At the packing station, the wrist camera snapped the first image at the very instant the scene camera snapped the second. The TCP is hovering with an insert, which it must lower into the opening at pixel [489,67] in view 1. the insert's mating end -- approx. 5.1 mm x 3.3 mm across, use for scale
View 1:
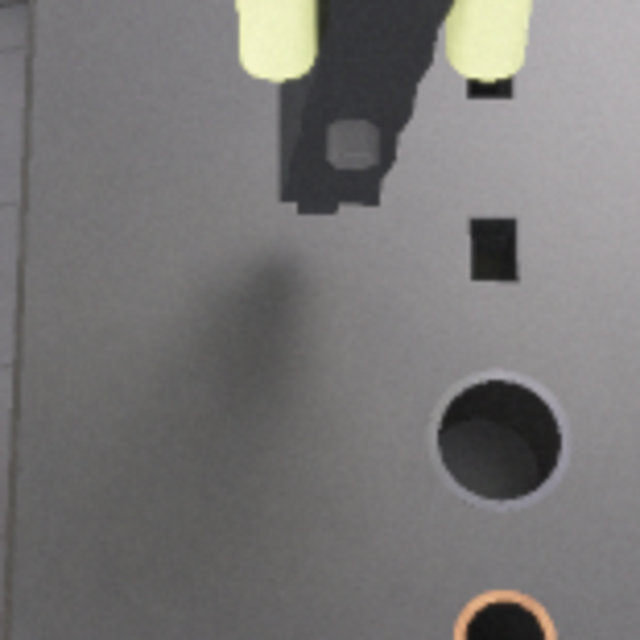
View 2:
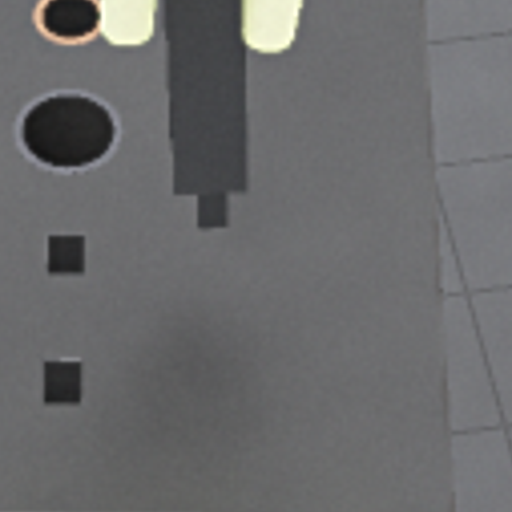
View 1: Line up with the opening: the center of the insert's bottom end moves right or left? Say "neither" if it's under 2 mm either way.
right
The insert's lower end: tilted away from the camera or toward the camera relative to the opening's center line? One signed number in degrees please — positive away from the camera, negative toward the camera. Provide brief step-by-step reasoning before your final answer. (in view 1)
Lower end at [316, 188]
30 mm back along its center line: [359, 43]
If it were straight, that would be at [335, 46]
The difference has a component of 9.0 px away from the camera
At about 12.48 px/mm, that's 9.0 / 12.48 = 0.7 mm
Its back end leans asin(0.7 / 30) = 1° that way, so its lower end points toward the camera
So: -1
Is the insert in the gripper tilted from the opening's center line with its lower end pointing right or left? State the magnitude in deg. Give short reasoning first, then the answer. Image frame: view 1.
Lower end at [316, 188]
30 mm back along its center line: [359, 43]
If it were straight, that would be at [335, 46]
The difference has a component of 22.0 px right
At about 13.58 px/mm, that's 22.0 / 13.58 = 1.6 mm
Its back end leans asin(1.6 / 30) = 3° that way, so its lower end points left
So: left, 3°
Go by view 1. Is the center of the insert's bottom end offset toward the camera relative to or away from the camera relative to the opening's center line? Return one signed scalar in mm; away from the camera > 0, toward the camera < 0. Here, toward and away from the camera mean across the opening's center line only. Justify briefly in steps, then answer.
View 1: lower end at [316, 188], opening at [489, 67]
View 2: lower end at [213, 210], opening at [62, 381]
Let g be the gap along the axis, d the offset away from view 1's camera, and s the offset to the right in view 1
s ≈ -12.7 mm
In view 1 it looks -14.1 mm out along the axis: 0.41 g + 0.91 d + 0.07 s = -14.1
In view 2 it looks 18.7 mm out along the axis: 0.57 g - 0.8 d + 0.21 s = 18.7
Solving: g = 10.5 mm, d = -19.2 mm
So: -19.2
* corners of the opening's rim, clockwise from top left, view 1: [467, 38], [510, 39], [512, 97], [468, 96]
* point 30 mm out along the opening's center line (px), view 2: [60, 216]
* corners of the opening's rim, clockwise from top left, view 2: [44, 359], [80, 359], [79, 403], [43, 402]
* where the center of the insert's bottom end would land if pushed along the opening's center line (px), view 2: [210, 266]
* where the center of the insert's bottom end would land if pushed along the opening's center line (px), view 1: [310, 227]
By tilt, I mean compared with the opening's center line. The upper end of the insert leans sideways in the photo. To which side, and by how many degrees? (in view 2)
Left, 3°
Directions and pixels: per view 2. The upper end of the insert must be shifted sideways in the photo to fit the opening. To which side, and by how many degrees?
Right, 3°
